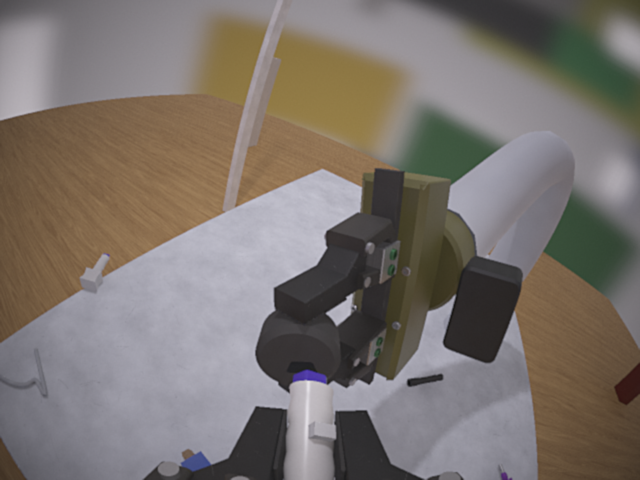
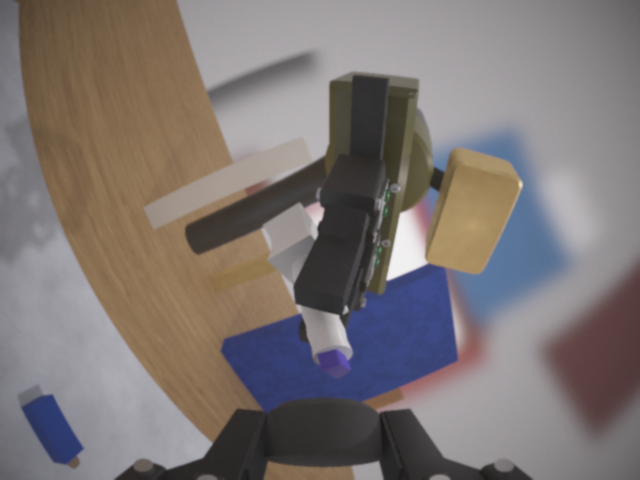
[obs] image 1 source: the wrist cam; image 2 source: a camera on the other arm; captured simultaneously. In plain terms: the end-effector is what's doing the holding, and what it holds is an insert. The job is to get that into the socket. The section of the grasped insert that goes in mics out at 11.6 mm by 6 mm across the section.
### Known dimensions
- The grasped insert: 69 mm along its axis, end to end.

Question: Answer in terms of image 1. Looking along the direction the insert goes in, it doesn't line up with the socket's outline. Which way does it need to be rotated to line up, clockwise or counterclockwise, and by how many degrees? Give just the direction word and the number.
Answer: counterclockwise 28.1
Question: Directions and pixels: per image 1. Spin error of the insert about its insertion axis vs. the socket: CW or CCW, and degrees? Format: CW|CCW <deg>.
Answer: CW 28.1
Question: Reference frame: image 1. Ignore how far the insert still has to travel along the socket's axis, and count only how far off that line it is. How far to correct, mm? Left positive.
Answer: 3.9 mm
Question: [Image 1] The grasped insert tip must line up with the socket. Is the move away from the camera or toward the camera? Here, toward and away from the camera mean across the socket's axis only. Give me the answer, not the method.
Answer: Away
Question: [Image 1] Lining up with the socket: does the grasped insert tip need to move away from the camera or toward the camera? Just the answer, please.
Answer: Away
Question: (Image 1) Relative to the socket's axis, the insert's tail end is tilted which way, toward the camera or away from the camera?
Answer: Away
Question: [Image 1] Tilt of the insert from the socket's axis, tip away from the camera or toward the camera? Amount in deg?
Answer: Toward, 13.9°
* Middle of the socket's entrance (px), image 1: [301, 367]
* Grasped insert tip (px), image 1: [312, 376]
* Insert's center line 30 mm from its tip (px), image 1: [309, 461]
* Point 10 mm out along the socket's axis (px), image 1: [300, 386]
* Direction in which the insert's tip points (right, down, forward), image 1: [0.00, -0.54, 0.84]
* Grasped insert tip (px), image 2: [338, 371]
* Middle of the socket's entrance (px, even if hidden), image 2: [314, 410]
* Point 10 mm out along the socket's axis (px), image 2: [315, 380]
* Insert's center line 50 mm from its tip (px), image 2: [304, 261]
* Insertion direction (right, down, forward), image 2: [0.00, 0.64, -0.77]
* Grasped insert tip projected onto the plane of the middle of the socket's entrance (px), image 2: [339, 406]
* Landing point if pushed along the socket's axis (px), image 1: [313, 354]
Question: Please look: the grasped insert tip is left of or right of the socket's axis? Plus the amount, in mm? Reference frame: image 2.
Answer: Right, 7.0 mm
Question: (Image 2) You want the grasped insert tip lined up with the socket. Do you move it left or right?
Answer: Left
